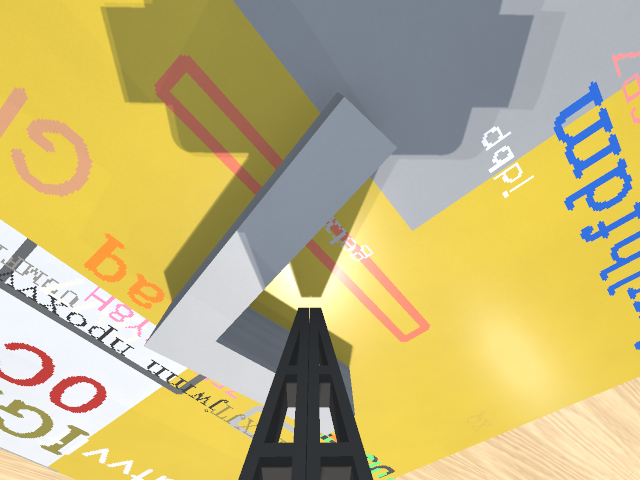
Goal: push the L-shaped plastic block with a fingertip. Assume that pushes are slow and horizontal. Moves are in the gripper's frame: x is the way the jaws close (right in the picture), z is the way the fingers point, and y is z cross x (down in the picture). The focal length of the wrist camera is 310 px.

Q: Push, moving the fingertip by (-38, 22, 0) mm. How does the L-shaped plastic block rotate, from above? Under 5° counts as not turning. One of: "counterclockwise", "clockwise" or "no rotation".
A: clockwise

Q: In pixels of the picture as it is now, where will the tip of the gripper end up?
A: (214, 363)

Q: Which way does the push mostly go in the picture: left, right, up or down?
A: left

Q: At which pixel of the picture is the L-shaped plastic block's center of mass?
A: (267, 299)
